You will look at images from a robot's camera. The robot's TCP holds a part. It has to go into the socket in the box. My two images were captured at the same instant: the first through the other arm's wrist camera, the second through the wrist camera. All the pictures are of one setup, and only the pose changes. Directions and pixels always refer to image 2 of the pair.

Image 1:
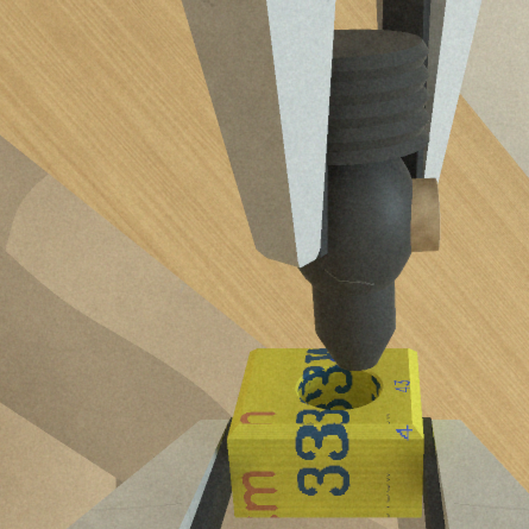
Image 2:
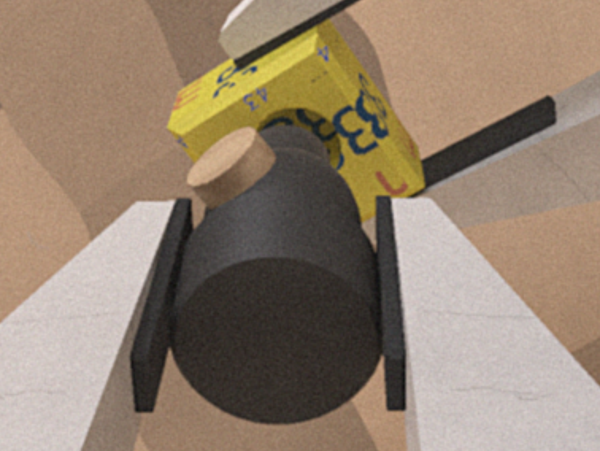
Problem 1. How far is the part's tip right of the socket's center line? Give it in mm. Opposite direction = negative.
-1

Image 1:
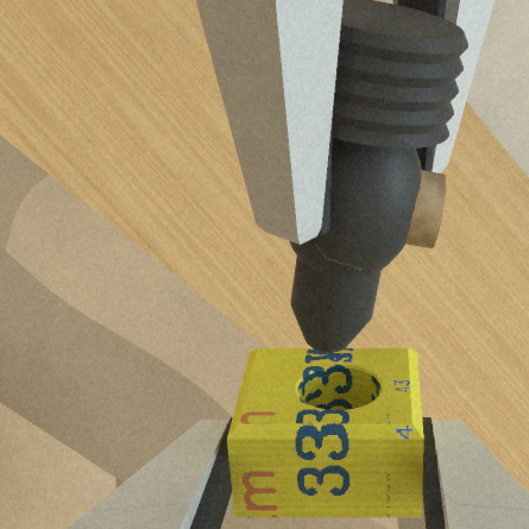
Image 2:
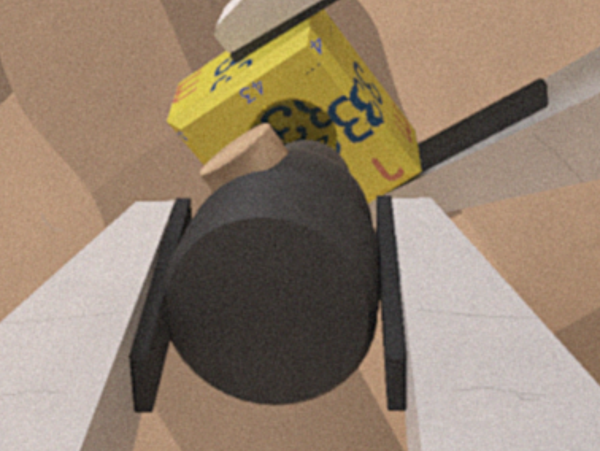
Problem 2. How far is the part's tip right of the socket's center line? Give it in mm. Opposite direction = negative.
+3
